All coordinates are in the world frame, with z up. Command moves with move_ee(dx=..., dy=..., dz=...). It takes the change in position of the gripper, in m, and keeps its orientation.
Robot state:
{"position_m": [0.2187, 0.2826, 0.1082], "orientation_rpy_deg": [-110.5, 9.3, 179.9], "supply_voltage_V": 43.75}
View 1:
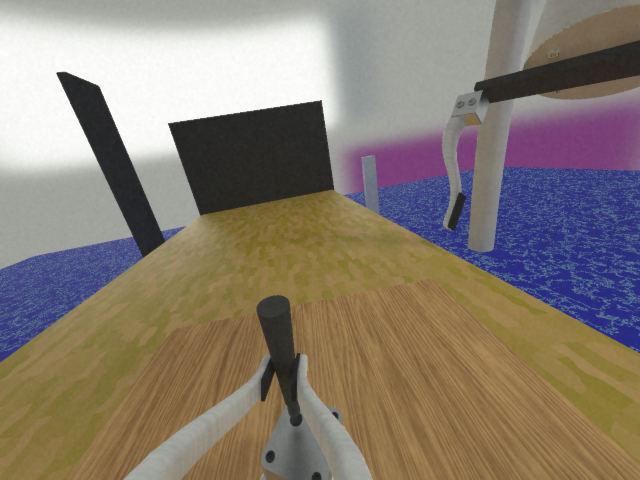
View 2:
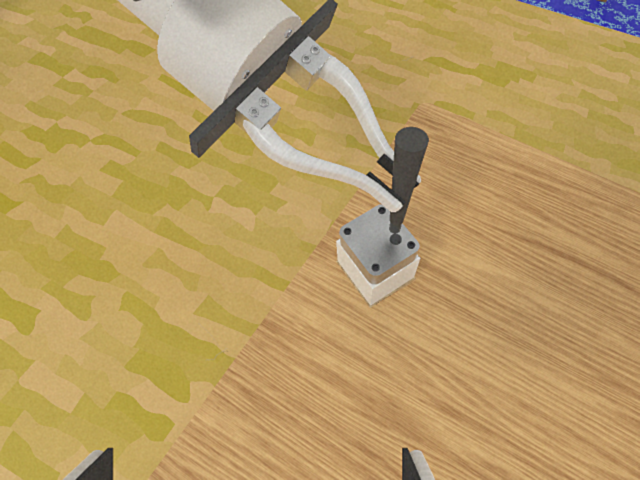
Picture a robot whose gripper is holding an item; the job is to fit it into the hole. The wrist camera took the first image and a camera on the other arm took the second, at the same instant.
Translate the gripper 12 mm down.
move_ee(dx=0.0000, dy=0.0000, dz=-0.0120)
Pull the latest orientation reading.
[-110.5, 9.3, 179.9]
